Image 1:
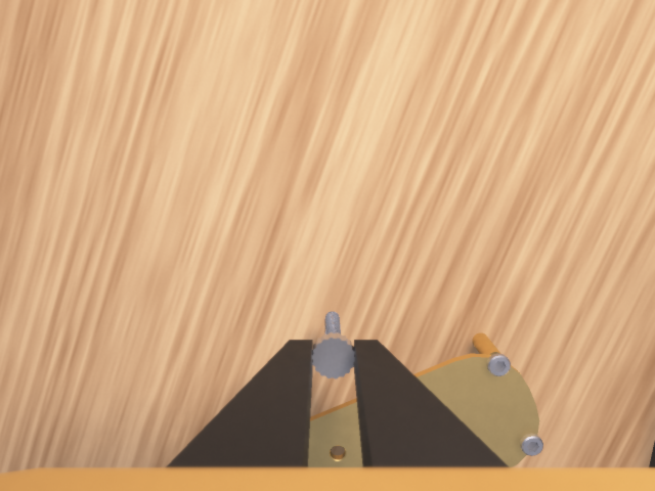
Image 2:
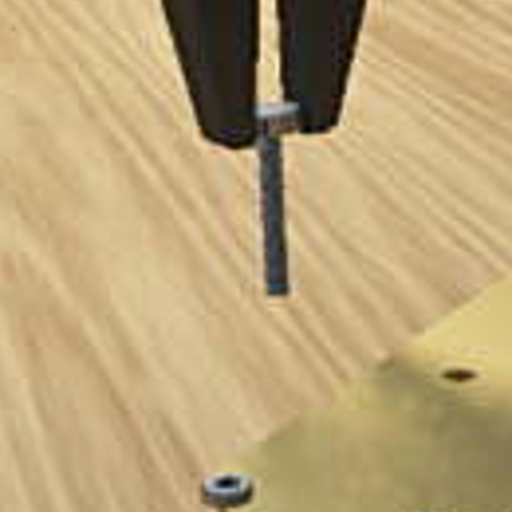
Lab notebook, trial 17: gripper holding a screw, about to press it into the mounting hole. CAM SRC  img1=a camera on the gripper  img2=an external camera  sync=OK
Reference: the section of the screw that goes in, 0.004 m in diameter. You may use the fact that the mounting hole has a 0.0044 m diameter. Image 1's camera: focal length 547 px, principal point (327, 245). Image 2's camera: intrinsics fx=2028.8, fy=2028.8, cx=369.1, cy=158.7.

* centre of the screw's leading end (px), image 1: (332, 317)
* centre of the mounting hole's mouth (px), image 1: (337, 453)
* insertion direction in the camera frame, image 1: [0.00, -0.19, 0.98]
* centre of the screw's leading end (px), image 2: (277, 294)
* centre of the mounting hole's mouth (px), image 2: (460, 374)
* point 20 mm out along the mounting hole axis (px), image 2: (457, 233)
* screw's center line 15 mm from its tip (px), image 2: (272, 198)
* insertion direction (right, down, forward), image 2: [0.03, 0.97, 0.25]
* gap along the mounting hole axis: 1 mm
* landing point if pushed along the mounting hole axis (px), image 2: (277, 303)
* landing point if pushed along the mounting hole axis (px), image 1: (332, 316)
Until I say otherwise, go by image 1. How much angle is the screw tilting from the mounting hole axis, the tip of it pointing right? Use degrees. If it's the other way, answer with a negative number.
0.0
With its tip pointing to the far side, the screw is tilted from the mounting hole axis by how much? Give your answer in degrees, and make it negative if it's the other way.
0.9
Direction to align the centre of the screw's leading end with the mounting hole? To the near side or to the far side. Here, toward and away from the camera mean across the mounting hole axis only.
far side
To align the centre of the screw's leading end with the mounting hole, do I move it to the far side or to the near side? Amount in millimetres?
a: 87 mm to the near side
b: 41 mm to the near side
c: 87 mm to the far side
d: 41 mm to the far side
d
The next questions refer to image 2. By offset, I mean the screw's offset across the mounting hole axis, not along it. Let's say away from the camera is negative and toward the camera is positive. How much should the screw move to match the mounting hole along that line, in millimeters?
+32 mm
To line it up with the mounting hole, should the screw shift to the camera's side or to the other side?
the camera's side
